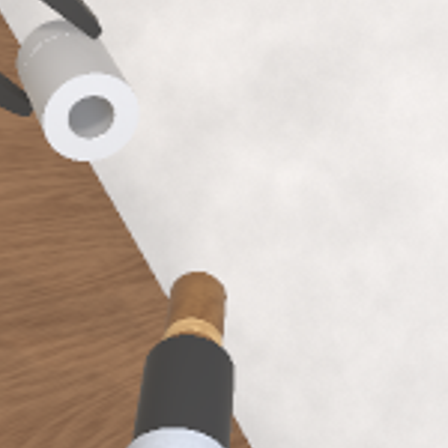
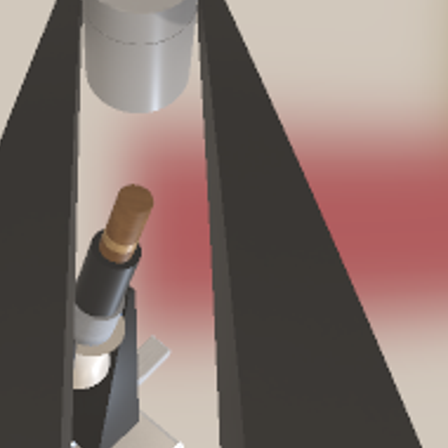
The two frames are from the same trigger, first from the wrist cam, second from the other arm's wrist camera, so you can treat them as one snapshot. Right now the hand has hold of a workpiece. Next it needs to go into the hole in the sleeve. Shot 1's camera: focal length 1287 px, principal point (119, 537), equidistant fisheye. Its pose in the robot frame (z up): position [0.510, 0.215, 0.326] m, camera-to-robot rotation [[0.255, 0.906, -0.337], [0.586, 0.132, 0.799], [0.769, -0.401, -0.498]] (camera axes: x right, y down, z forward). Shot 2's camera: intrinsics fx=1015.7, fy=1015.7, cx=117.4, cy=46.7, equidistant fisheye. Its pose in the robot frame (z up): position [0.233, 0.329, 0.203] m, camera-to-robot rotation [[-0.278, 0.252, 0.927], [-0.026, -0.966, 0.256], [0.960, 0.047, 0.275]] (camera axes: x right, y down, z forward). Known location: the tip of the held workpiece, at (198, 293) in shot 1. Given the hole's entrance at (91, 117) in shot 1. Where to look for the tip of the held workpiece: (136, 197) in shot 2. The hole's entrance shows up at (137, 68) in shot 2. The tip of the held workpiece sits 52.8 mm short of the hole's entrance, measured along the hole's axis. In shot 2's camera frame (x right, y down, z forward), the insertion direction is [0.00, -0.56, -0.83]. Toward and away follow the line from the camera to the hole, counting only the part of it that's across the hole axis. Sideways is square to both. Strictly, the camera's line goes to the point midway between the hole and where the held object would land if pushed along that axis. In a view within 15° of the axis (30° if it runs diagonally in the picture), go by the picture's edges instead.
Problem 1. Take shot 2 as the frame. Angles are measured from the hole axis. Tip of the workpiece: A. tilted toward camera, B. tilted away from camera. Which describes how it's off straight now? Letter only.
B

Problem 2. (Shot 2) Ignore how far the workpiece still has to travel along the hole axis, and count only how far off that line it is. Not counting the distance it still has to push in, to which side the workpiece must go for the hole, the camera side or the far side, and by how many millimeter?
To the camera side, 3.1 mm.

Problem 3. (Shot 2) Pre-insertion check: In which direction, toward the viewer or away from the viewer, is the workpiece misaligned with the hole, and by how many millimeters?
Away from the viewer, 3.1 mm

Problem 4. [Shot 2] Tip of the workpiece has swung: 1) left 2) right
2

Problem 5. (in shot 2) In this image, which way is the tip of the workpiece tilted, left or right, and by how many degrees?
Right, 13 degrees
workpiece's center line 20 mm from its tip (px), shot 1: (187, 385)
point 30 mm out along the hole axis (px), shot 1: (136, 203)
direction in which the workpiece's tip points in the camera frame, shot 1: [0.11, -0.70, 0.71]
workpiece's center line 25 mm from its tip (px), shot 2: (107, 269)
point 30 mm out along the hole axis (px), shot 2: (134, 158)
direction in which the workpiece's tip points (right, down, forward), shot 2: [0.24, -0.73, -0.64]
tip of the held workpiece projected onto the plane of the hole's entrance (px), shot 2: (141, 51)
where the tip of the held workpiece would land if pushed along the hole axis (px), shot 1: (107, 124)

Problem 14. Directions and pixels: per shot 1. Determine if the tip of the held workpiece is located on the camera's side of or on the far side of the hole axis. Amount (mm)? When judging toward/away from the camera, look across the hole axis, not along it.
2.5 mm to the far side

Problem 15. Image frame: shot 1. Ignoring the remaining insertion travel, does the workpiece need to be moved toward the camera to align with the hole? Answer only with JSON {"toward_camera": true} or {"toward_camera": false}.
{"toward_camera": true}
